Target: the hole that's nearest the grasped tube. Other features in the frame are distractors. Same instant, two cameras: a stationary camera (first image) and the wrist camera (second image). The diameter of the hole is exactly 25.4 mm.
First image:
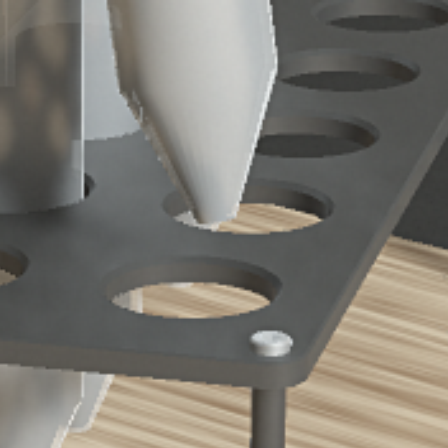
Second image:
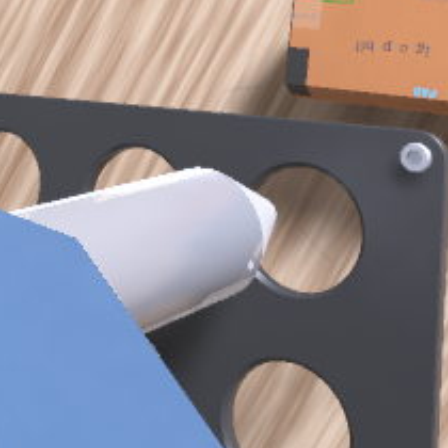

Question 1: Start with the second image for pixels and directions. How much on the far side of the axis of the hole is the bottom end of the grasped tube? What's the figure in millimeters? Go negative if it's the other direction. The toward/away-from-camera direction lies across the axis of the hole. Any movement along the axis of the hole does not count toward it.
3.4
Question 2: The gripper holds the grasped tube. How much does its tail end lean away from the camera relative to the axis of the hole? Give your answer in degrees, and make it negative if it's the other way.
8
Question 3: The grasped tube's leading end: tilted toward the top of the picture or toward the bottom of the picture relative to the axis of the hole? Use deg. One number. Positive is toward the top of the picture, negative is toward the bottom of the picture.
9
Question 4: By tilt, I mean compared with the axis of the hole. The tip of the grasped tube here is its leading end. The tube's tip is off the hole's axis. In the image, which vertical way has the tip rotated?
Up
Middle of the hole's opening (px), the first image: (190, 286)
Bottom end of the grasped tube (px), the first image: (215, 219)
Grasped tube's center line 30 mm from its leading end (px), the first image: (190, 16)
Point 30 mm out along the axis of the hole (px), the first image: (193, 89)
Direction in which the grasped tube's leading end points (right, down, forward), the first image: [0.15, 0.95, 0.27]
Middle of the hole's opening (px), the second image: (298, 229)
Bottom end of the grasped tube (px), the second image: (263, 213)
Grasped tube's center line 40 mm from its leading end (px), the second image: (146, 252)
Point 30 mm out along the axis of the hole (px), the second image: (238, 232)
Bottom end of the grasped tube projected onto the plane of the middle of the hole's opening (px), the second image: (280, 213)
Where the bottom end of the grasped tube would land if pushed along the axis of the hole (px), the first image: (214, 278)
